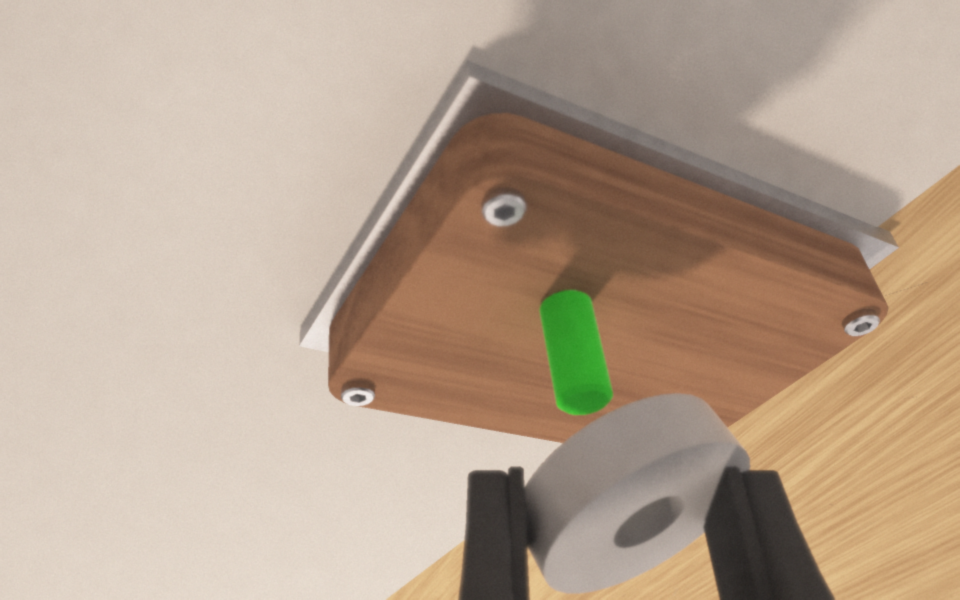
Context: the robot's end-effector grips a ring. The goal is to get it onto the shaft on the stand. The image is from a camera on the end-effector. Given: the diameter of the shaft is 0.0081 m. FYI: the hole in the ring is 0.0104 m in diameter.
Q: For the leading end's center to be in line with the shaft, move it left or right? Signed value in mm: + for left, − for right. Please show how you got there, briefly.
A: Leading end at [615, 471], shaft at [585, 403]
Gap along the axis ≈ 11.0 mm
Pushed straight on, it lands at [599, 399]
Its miss has a component of 14.9 px right
Scale that way ≈ 7.15 px/mm
Offset = 14.9 / 7.15 = 2.1 mm
Answer: +2.1
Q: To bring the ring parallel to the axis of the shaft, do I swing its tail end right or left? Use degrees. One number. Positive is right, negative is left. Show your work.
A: Leading end at [615, 471]
10 mm back along its center line: [657, 534]
If it were straight, that would be at [632, 545]
The difference has a component of 27.2 px right
At about 8.12 px/mm, that's 27.2 / 8.12 = 3.3 mm
Its tail end leans asin(3.3 / 10) = 19° that way, so its leading end points left
Answer: -19
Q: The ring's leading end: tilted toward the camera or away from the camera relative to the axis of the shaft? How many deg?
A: 3° away
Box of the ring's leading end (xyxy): [514, 392, 711, 541]
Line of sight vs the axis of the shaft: 61°
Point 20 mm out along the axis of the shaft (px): [614, 541]
